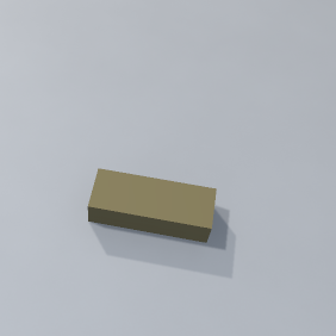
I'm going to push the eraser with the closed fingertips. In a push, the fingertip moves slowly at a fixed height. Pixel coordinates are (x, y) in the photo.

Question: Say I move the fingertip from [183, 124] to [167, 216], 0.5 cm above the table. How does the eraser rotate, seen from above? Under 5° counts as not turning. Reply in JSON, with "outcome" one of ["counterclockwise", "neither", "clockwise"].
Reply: {"outcome": "clockwise"}

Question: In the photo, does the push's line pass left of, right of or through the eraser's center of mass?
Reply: Right of it

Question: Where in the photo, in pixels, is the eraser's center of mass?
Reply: [151, 205]

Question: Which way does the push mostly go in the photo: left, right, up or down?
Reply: down
